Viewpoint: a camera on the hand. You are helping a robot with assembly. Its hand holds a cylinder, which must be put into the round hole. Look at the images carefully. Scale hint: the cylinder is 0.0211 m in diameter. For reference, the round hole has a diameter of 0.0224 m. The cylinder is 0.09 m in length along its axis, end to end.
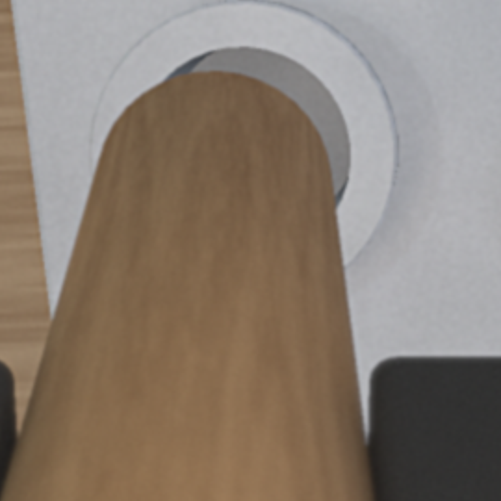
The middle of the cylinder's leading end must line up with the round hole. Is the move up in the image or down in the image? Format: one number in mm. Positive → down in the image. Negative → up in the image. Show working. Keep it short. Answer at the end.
Tip at (214, 185), round hole at (241, 155)
Gap along the axis ≈ 26.2 mm
Pushed straight in, it lands at (240, 158)
Its miss has a component of 2.6 px down in the image
Scale that way ≈ 9.73 px/mm
Offset = 2.6 / 9.73 = 0.3 mm
Answer: -0.3
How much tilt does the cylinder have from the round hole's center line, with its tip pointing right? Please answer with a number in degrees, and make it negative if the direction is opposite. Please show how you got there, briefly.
Tip at (214, 185)
50 mm back along its center line: (196, 411)
If it were straight, that would be at (132, 270)
The difference has a component of 61.6 px right
At about 15.59 px/mm, that's 61.6 / 15.59 = 4.0 mm
Its rear end leans asin(4.0 / 50) = 5° that way, so its tip points left
Answer: -5
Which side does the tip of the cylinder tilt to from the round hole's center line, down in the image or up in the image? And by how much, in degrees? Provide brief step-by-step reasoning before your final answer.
Tip at (214, 185)
50 mm back along its center line: (196, 411)
If it were straight, that would be at (132, 270)
The difference has a component of 143.8 px down in the image
At about 15.5 px/mm, that's 143.8 / 15.5 = 9.3 mm
Its rear end leans asin(9.3 / 50) = 11° that way, so its tip points up in the image
Answer: Up, 11°
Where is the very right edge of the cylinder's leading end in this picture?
(332, 184)
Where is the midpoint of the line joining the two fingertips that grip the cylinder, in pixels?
(192, 457)
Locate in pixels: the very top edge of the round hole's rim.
(241, 46)
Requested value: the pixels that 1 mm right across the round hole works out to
9.7
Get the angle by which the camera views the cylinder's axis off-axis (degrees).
17°
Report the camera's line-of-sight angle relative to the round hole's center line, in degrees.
7°
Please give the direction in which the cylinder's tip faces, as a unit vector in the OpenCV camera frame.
[0.00, -0.27, 0.96]
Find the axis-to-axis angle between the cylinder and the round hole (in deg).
12°
